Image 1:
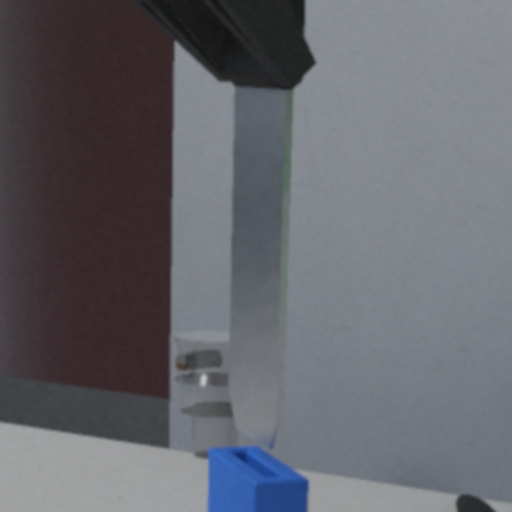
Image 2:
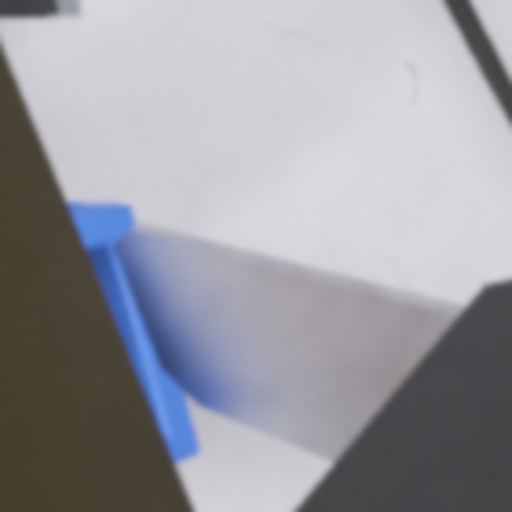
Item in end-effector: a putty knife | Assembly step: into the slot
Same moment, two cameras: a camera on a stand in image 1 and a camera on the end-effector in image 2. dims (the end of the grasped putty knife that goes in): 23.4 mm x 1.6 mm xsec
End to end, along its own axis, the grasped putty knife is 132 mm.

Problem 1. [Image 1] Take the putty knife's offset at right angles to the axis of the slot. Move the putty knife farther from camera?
No

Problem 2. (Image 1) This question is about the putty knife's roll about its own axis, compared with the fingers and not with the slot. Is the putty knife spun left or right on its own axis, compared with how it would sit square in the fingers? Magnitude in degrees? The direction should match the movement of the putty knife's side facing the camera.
left, 0.4°

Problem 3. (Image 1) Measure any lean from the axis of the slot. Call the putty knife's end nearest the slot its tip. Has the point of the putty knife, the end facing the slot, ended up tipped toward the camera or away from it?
Away from it

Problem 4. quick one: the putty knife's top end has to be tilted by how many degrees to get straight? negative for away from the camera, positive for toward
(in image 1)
-5.2°

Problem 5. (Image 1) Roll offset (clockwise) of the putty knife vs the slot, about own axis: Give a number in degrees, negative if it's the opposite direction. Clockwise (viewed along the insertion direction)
-7.9

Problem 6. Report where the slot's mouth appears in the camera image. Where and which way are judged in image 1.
(256, 462)

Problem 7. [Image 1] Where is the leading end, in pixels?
(254, 438)

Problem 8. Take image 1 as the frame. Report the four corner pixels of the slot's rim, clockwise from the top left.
(230, 450), (246, 449), (284, 475), (267, 476)

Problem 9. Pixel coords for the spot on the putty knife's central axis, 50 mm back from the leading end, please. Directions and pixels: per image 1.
(259, 205)

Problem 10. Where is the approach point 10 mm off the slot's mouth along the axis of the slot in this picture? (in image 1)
(257, 416)

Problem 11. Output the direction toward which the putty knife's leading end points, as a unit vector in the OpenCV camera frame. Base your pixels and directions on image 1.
[-0.06, 0.96, 0.26]

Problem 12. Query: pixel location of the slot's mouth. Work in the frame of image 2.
(126, 347)

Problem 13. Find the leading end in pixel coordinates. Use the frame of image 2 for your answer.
(139, 306)

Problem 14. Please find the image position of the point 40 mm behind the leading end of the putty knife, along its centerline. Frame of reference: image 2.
(325, 370)

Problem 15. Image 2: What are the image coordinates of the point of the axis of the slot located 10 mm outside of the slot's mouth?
(166, 354)

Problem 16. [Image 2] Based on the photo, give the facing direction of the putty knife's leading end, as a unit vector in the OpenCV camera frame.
[-0.68, -0.21, 0.70]

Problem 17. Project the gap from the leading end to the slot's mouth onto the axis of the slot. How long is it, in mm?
4.2 mm

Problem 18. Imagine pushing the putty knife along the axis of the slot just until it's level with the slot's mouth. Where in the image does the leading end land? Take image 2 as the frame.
(122, 303)

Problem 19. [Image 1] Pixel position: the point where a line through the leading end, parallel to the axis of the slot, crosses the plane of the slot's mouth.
(253, 457)
